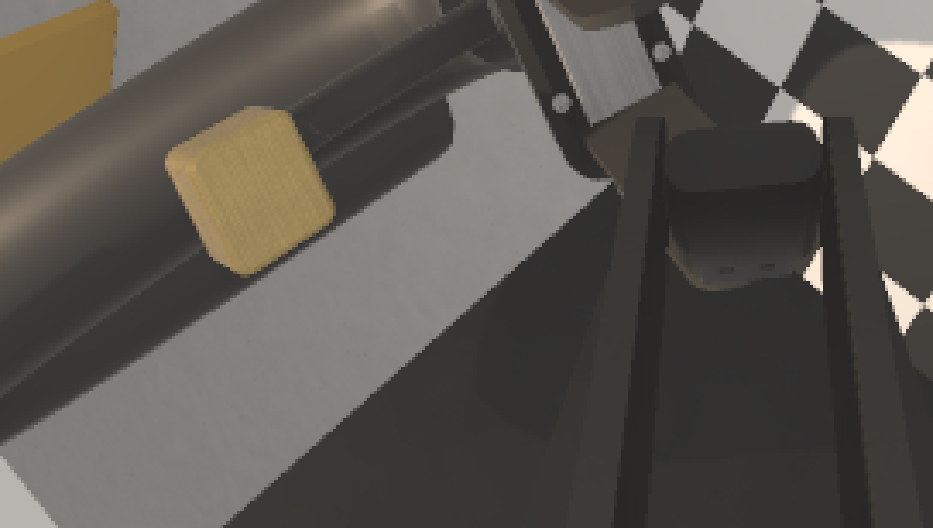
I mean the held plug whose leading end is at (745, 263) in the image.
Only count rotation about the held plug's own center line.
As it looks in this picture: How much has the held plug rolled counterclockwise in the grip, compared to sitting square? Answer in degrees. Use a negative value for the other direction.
5
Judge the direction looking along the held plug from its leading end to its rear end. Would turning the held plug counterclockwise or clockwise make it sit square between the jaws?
Counterclockwise
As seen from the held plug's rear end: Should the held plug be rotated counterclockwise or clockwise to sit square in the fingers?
Clockwise
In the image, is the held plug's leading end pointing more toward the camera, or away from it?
Away
